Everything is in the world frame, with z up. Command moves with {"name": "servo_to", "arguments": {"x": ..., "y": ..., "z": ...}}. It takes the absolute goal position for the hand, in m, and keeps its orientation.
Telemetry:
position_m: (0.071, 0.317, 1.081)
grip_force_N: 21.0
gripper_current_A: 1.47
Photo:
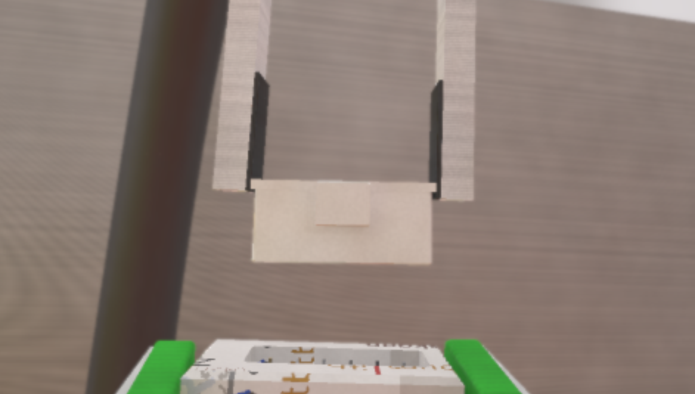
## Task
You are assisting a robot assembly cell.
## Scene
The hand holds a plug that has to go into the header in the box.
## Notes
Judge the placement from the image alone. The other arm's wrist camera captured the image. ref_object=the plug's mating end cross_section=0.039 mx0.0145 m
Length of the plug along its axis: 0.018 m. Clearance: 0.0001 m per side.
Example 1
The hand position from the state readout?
(0.071, 0.317, 1.081)
